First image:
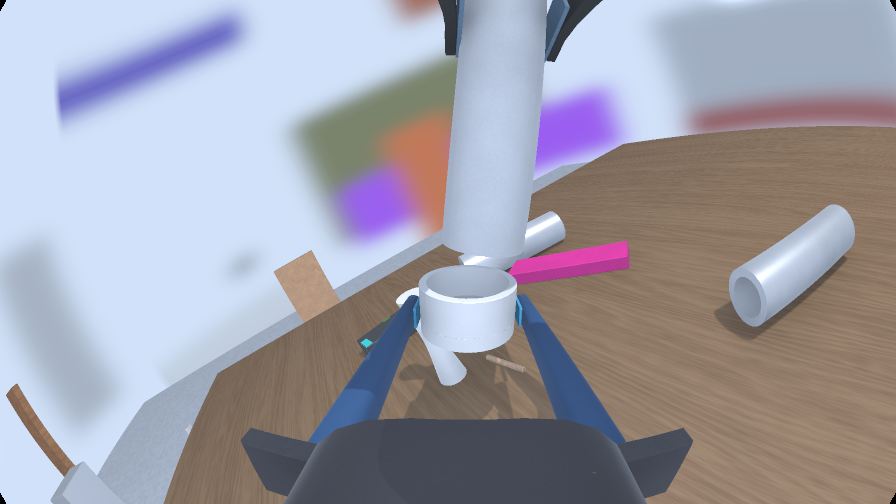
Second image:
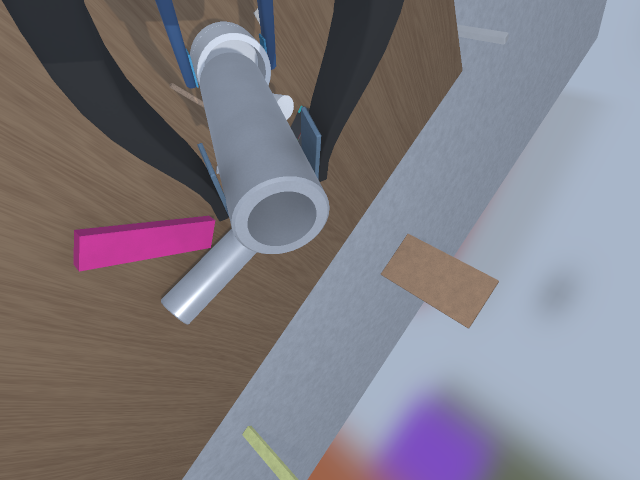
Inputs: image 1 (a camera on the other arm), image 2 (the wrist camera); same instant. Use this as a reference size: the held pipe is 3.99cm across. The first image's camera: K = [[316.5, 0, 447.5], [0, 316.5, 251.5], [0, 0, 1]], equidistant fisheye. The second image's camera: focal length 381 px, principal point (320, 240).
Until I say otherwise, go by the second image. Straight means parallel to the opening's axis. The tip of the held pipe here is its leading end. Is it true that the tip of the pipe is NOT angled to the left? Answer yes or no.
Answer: yes
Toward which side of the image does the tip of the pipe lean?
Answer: Right
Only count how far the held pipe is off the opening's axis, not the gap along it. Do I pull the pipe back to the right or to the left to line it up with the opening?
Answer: right
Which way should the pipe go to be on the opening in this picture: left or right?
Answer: right
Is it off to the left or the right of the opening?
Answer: left
